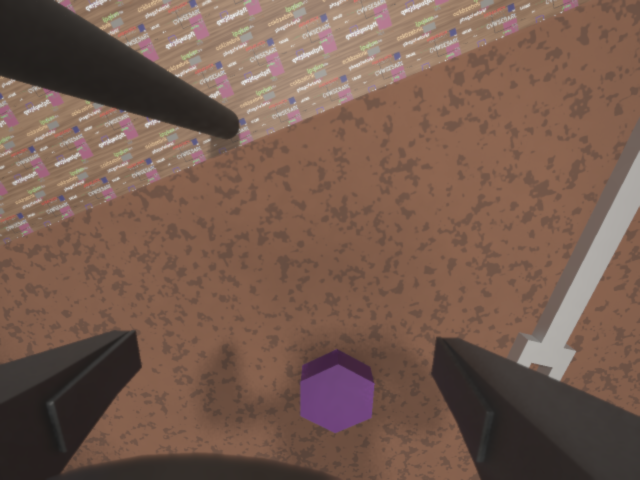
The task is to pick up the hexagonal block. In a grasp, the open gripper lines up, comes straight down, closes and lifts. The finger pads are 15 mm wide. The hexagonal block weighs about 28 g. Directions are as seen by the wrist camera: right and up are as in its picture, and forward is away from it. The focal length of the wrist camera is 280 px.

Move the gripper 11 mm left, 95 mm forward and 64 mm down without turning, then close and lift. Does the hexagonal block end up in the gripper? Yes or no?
No

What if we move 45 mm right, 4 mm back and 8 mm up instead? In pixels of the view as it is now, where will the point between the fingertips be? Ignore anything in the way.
[416, 333]

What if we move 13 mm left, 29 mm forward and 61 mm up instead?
[265, 192]
